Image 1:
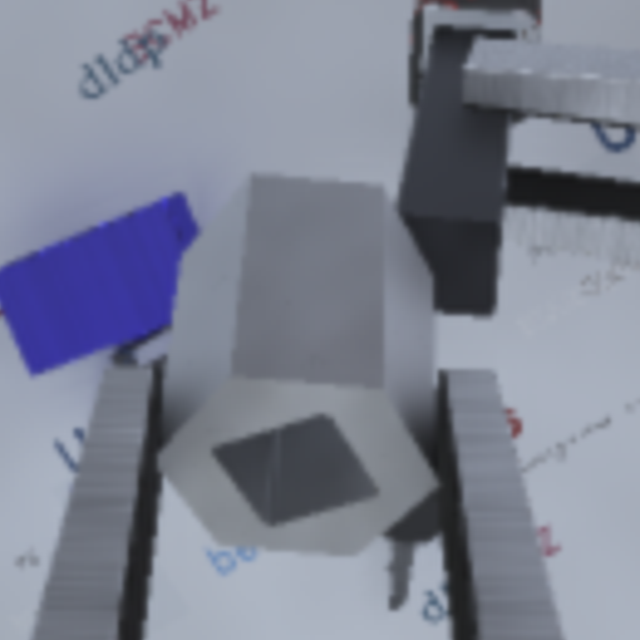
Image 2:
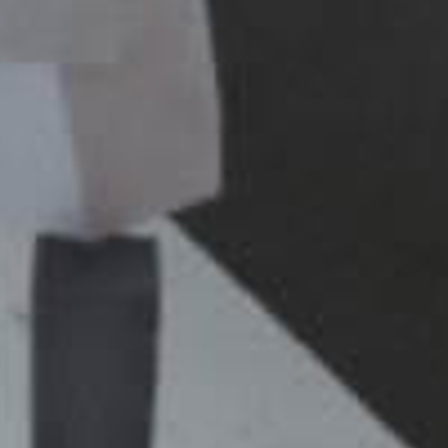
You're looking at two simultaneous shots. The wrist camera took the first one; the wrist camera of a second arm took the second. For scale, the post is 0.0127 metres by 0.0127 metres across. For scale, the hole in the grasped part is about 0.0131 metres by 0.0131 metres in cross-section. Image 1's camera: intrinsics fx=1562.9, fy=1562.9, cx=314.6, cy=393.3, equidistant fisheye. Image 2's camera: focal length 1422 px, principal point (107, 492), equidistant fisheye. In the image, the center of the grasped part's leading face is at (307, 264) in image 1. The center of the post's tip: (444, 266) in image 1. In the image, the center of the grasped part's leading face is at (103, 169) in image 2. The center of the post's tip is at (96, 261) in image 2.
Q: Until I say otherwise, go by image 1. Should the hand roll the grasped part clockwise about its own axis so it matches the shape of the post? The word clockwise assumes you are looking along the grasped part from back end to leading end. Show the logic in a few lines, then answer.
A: Across its leading end, its midline runs from (211, 297) to (408, 230)
Matched to the post, that would run from (199, 262) to (417, 266)
So it's rolled about 25° counterclockwise
So: Yes
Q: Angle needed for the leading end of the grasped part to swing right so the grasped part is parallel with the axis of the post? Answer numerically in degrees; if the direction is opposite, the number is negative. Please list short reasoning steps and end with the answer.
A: Leading end at (307, 264)
30 mm back along its center line: (297, 455)
If it were straight, that would be at (263, 411)
The difference has a component of 41.1 px right
At about 10.01 px/mm, that's 41.1 / 10.01 = 4.1 mm
Its back end leans asin(4.1 / 30) = 8° that way, so its leading end points left
So: 8
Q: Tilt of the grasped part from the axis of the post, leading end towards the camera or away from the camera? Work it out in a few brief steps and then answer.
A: If it were straight, the grasped part would be seen about 30° from end-on
It's seen about 40° from end-on
Its back end leans 40 - 30 = 10° away from the camera, so its leading end points towards the camera
So: Towards
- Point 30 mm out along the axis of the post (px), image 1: (422, 412)
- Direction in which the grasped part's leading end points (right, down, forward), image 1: [0.03, -0.70, 0.71]
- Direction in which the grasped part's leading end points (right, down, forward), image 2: [0.15, 0.71, 0.68]
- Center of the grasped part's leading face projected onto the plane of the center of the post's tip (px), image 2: (102, 195)
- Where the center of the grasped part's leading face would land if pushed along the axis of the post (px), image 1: (311, 251)
